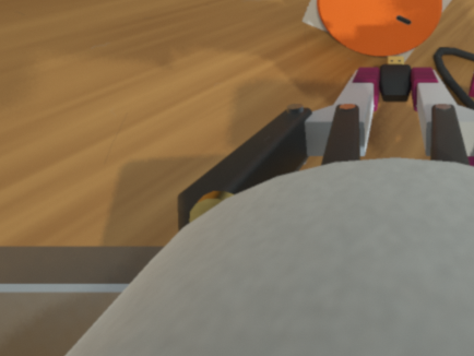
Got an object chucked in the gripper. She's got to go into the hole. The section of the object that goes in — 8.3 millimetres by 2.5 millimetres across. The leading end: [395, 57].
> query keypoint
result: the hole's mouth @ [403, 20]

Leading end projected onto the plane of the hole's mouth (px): [396, 21]
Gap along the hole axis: 30 mm
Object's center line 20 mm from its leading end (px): [395, 90]
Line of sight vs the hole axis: 35°
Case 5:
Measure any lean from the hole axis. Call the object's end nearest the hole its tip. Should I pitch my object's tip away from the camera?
Yes.
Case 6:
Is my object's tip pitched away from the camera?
No.
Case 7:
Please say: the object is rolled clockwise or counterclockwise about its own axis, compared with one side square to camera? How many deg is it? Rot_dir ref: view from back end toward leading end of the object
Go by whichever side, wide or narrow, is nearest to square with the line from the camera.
0°
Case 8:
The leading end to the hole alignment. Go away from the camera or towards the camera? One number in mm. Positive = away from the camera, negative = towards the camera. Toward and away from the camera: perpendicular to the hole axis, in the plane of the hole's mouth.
-1
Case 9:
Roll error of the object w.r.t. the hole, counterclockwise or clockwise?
Counterclockwise
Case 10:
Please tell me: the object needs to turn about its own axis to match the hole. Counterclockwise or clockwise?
Clockwise
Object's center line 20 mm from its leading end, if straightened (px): [395, 87]
